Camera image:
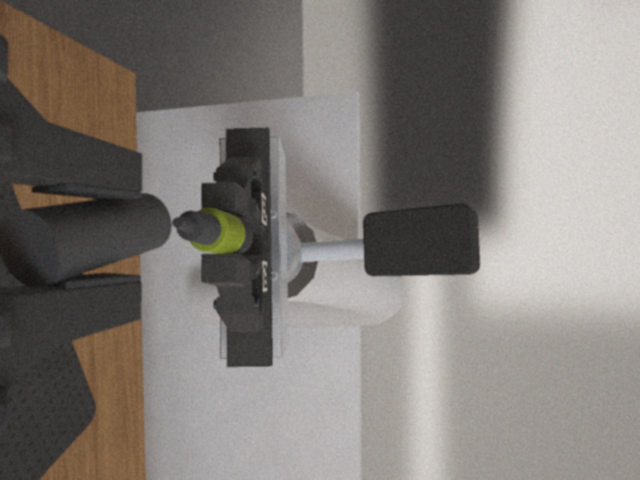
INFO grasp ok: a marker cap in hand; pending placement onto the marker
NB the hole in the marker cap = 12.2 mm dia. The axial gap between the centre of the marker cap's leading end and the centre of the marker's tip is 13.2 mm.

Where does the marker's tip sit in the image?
(177, 222)

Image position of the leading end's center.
(147, 221)

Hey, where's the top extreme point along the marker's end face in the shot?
(178, 217)

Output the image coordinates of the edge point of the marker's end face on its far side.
(172, 221)

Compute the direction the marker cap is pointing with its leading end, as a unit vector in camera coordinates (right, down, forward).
[0.30, -0.20, 0.93]

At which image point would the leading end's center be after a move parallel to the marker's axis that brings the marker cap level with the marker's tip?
(172, 226)

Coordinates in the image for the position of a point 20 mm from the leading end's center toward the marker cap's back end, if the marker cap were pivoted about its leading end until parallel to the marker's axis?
(97, 210)

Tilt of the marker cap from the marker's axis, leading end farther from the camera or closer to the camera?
Closer

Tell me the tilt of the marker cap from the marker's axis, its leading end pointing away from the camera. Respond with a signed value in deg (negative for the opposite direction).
-3

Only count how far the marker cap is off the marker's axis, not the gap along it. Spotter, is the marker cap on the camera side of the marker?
No

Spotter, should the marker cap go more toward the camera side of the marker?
Yes

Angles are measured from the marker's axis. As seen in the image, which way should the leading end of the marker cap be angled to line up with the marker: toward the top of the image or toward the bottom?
bottom
